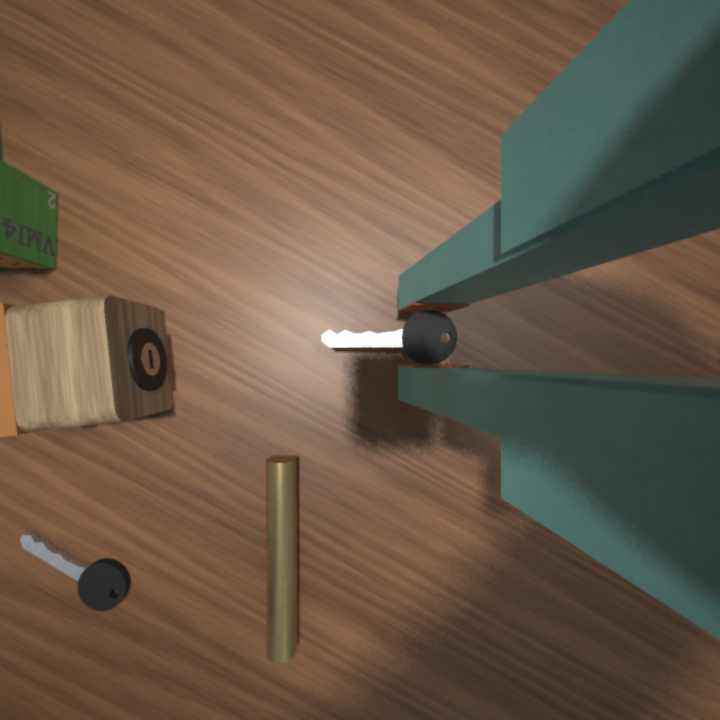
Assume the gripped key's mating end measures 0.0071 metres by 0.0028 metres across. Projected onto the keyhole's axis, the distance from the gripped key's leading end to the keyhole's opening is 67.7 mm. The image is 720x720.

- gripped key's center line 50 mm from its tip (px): (452,337)
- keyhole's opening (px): (151,359)
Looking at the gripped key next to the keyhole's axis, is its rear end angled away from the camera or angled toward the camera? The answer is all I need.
toward
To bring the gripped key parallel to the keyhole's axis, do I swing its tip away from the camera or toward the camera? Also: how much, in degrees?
toward, 6 deg
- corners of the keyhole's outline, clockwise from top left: (147,349), (152,350), (154,368), (150,368)
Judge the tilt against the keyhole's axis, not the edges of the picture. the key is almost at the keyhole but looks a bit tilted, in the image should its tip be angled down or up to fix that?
its tip should be angled down.
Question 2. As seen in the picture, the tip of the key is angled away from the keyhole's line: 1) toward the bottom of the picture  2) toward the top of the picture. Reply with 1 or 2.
2
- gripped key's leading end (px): (322,338)
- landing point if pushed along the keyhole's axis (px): (150,357)
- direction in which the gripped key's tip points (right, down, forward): [-0.99, 0.00, 0.10]
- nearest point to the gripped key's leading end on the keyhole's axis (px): (322,340)
